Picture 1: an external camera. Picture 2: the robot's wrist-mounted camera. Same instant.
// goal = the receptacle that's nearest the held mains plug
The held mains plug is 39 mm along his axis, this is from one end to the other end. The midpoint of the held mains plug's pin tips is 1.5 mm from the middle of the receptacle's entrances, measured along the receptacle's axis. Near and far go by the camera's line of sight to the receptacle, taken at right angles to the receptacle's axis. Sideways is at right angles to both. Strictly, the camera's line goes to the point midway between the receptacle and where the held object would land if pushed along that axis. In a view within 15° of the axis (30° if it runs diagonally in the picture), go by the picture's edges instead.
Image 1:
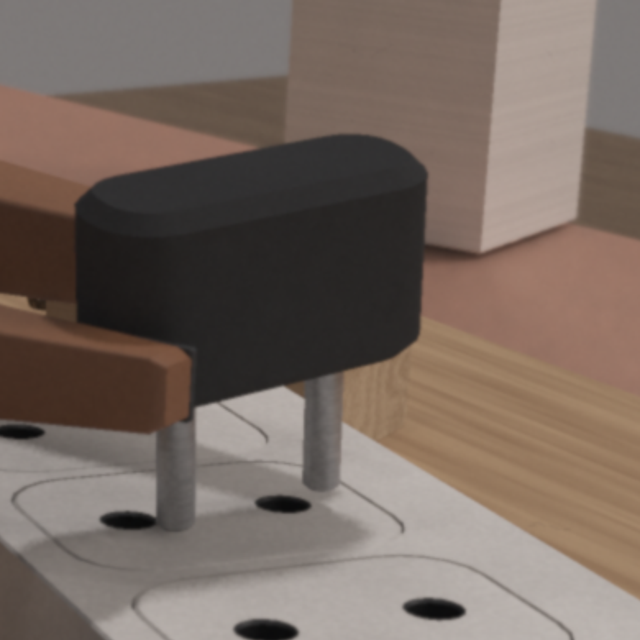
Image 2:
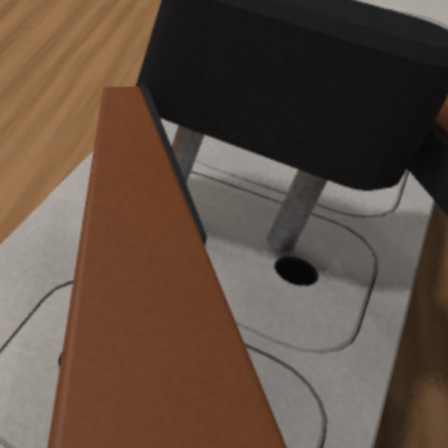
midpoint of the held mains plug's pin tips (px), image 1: [249, 504]
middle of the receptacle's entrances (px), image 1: [207, 512]
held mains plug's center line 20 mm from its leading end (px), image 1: [252, 339]
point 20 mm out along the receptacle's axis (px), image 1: [215, 339]
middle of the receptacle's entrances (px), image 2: [235, 246]
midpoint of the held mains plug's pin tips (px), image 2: [221, 221]
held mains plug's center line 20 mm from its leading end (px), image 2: [264, 118]
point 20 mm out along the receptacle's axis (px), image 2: [263, 145]
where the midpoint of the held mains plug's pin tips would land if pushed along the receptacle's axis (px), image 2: [219, 227]
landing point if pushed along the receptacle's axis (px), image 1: [248, 517]
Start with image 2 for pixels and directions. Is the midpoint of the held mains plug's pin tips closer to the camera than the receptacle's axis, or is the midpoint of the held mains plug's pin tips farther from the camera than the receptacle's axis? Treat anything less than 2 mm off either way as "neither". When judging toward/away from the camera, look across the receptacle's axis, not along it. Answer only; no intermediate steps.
farther
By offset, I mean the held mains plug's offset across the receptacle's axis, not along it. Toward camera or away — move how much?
4 mm toward the camera.
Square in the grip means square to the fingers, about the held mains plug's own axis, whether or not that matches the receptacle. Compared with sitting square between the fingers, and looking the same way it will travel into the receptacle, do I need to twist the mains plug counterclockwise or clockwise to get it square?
counterclockwise
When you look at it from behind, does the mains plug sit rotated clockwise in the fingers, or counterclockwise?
clockwise
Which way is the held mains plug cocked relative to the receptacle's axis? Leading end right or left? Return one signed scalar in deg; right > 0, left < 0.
-6.9
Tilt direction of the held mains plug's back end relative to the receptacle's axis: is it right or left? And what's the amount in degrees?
6.9° right
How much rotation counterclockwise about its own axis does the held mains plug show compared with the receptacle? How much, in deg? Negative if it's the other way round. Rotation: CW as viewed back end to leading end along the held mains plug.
6.4
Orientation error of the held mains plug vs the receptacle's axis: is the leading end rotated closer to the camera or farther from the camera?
closer
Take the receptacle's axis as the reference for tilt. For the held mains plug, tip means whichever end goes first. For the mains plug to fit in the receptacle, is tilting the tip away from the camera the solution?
Yes
